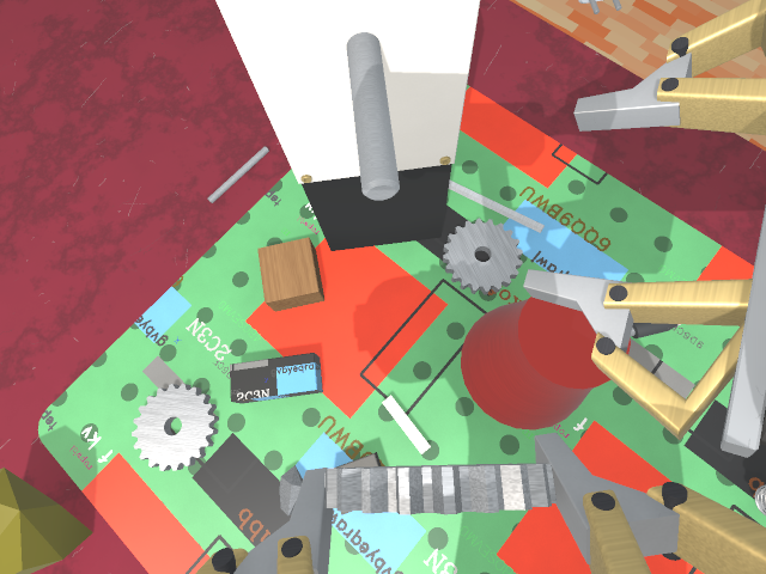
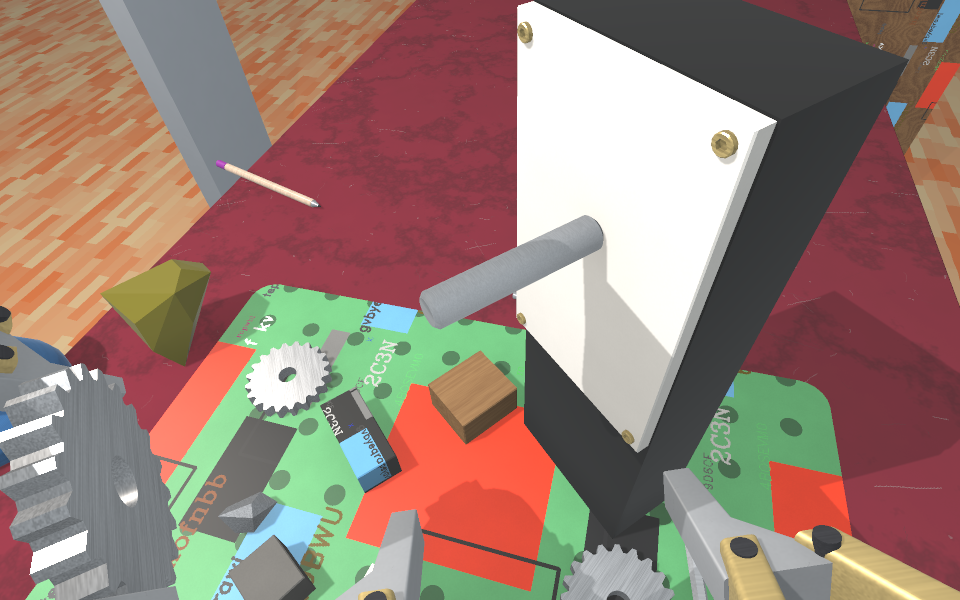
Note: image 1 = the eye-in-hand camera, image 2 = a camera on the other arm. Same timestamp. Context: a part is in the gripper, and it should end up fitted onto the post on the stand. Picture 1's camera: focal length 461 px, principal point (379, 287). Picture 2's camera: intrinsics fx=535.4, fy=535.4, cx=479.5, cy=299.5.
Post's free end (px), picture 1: (381, 193)
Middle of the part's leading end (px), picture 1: (435, 465)
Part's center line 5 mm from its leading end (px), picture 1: (436, 486)
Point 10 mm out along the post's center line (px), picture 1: (384, 221)
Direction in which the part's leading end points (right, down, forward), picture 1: [-0.02, -0.93, 0.35]
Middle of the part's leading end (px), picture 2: (124, 481)
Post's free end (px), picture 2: (427, 312)
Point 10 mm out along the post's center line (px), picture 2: (395, 328)
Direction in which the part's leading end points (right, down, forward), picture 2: [0.89, -0.33, 0.31]
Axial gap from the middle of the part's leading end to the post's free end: 81.2 mm
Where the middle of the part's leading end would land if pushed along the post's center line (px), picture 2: (436, 325)
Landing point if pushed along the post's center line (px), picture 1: (397, 191)
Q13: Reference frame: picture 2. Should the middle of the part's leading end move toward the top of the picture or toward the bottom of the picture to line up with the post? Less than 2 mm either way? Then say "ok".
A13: Up
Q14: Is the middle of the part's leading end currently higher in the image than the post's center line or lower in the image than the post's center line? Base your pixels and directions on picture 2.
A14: Lower
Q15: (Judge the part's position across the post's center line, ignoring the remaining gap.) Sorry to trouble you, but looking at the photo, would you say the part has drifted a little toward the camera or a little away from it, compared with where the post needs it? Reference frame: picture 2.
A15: toward
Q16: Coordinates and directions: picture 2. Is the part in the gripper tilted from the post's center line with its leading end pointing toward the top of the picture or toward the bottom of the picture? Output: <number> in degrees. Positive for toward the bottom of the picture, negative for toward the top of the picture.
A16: 6
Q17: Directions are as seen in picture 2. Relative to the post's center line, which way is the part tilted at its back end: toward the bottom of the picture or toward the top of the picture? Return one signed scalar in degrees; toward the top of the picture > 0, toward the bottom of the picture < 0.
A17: 6
